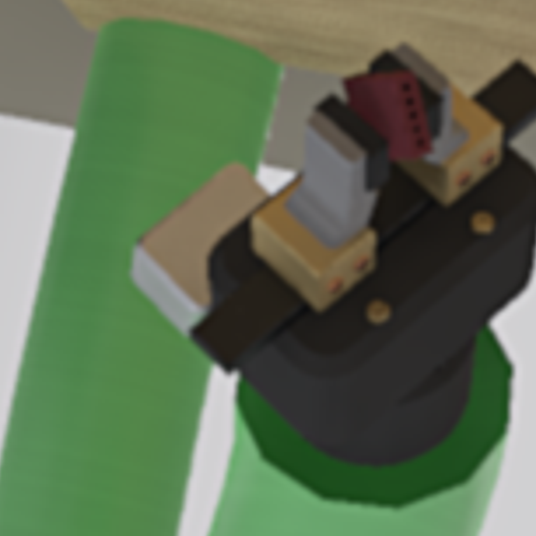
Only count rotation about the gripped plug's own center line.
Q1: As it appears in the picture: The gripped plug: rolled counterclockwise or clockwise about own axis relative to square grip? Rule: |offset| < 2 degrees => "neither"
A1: clockwise
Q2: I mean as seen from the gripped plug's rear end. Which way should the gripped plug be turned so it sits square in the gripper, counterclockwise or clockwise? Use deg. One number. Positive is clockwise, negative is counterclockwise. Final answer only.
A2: +20
